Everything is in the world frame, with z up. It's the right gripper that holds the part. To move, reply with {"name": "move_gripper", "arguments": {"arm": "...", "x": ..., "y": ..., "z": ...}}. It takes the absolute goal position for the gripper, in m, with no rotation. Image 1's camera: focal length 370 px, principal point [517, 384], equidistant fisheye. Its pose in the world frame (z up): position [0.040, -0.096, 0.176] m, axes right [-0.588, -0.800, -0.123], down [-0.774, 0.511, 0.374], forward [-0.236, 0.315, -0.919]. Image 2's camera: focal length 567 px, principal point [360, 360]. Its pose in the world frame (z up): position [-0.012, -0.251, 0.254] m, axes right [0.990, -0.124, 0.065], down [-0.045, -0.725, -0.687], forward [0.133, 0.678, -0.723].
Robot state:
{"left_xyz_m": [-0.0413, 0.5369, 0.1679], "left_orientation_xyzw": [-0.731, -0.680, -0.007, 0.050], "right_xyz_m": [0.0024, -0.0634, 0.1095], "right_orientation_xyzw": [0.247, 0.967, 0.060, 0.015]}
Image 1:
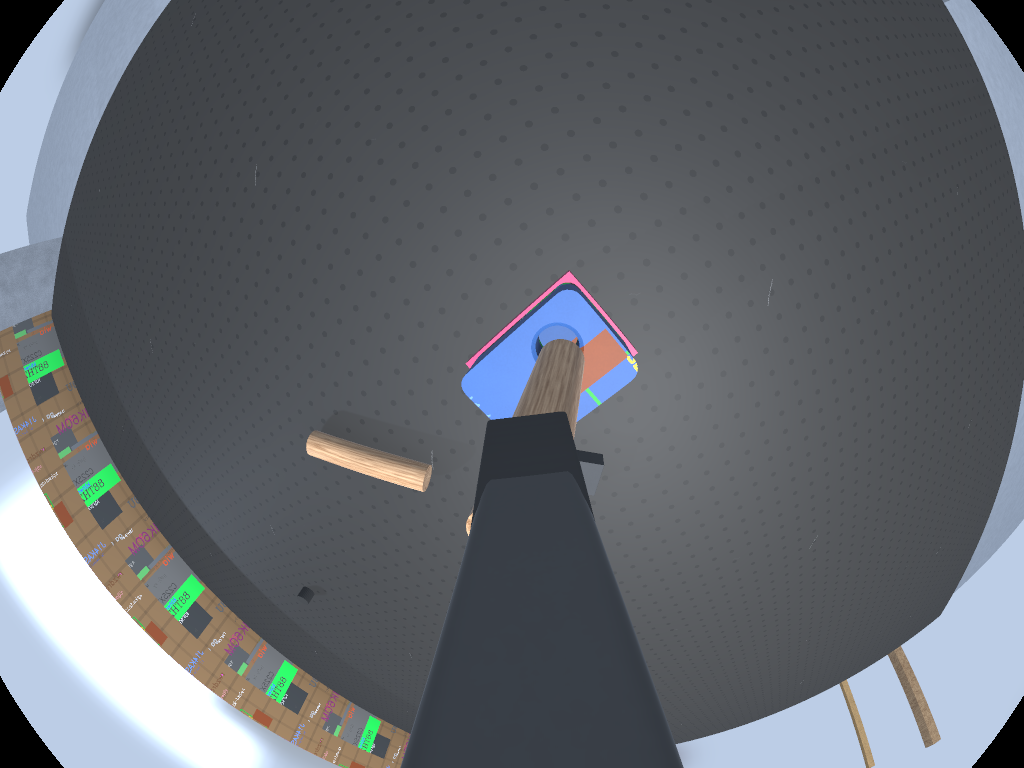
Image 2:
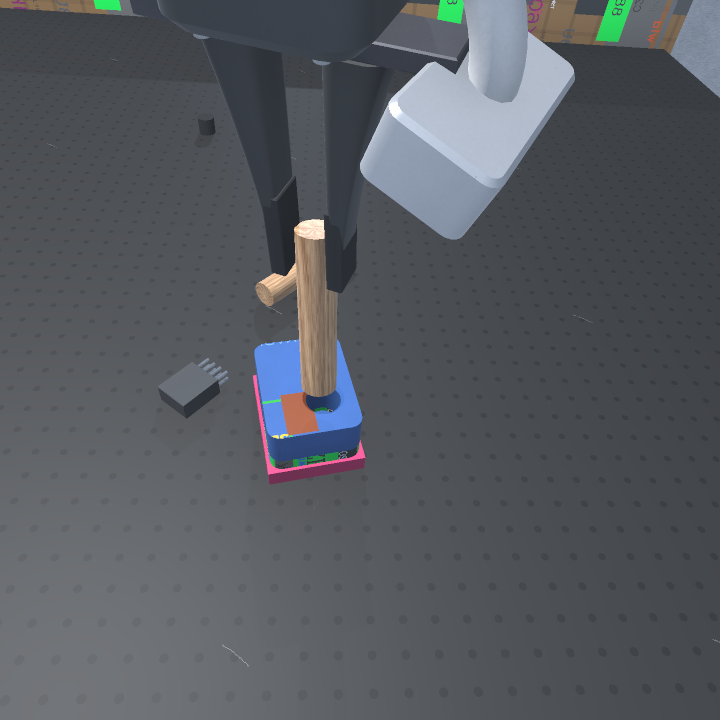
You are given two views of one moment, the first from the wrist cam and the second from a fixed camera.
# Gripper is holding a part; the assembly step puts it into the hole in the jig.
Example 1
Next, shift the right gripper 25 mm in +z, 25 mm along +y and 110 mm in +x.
{"name": "move_gripper", "arguments": {"arm": "right", "x": 0.1124, "y": -0.0384, "z": 0.1345}}
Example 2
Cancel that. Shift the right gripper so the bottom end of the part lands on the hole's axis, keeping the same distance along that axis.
{"name": "move_gripper", "arguments": {"arm": "right", "x": 0.0048, "y": -0.0629, "z": 0.1095}}
